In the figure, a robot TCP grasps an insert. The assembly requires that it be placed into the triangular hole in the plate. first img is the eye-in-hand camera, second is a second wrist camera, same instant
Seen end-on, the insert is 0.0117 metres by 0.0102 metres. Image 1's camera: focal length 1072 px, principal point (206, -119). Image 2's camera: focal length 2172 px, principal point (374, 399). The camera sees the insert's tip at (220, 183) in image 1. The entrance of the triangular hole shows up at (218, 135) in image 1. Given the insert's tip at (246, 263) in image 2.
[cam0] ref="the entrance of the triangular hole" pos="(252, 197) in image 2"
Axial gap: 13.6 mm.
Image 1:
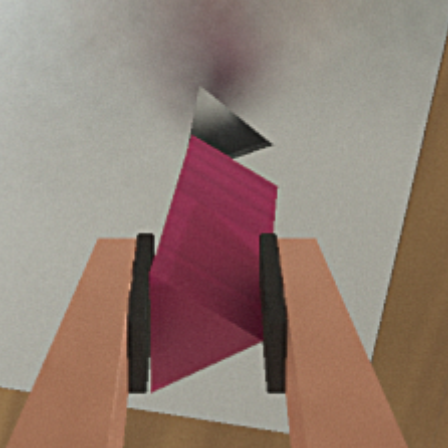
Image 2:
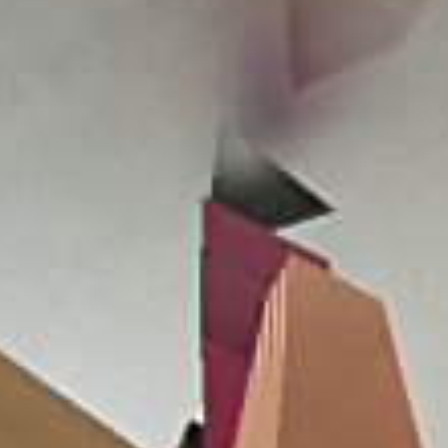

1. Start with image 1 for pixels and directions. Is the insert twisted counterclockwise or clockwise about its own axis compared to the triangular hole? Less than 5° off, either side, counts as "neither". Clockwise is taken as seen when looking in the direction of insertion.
Counterclockwise
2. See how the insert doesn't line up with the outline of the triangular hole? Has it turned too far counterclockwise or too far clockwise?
counterclockwise
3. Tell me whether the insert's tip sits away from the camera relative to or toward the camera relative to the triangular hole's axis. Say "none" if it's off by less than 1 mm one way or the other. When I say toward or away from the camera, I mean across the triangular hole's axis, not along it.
none
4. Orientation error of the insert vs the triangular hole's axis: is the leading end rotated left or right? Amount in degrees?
Right, 6°
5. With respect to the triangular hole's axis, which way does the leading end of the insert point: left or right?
Right
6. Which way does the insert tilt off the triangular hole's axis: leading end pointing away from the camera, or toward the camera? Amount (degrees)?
Away, 1°
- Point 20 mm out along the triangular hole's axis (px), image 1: (220, 211)
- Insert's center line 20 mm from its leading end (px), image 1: (201, 272)
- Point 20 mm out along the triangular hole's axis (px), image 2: (240, 295)
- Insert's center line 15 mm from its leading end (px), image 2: (249, 330)
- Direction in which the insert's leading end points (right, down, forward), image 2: [-0.07, -0.39, 0.92]
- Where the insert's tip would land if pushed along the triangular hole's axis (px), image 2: (254, 198)
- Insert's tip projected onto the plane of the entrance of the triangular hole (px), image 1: (218, 134)
